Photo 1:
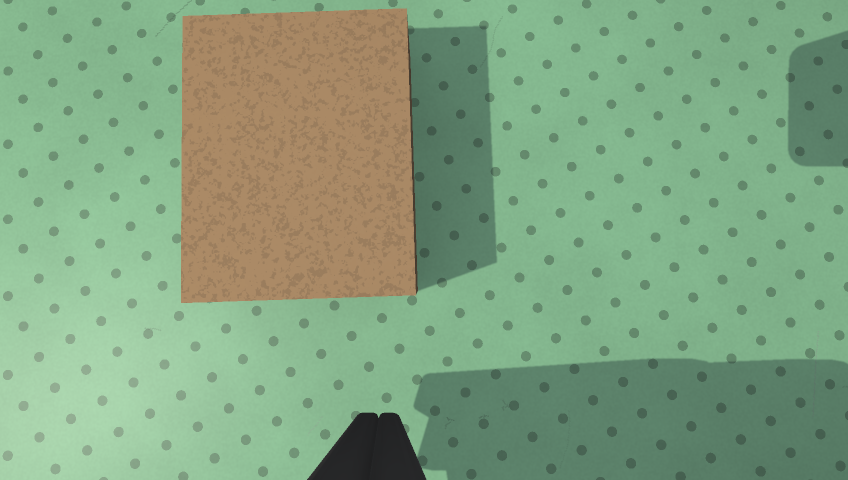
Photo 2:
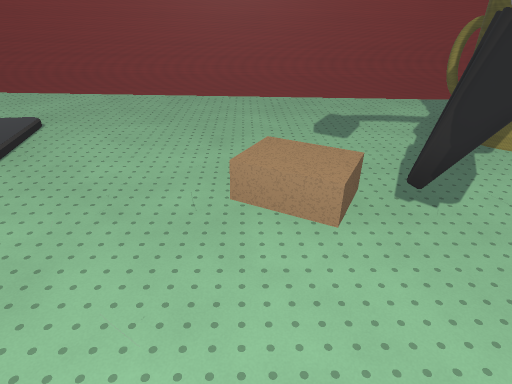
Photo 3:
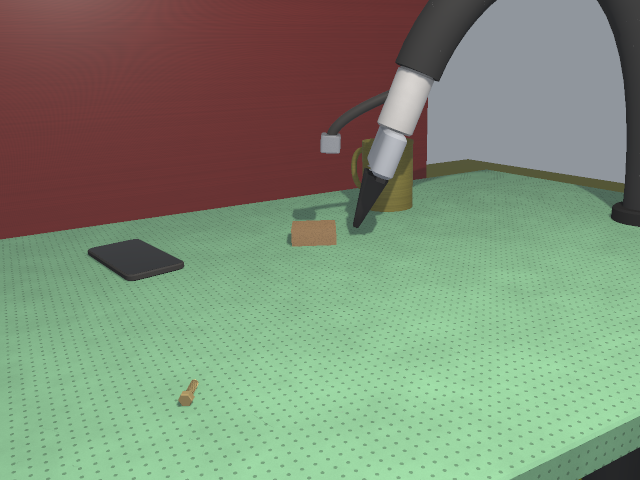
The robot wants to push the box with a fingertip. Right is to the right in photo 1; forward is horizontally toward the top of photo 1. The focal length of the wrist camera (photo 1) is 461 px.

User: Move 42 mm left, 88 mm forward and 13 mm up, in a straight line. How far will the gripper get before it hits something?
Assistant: About 28 mm

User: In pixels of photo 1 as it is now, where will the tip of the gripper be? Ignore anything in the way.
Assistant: (166, 1)
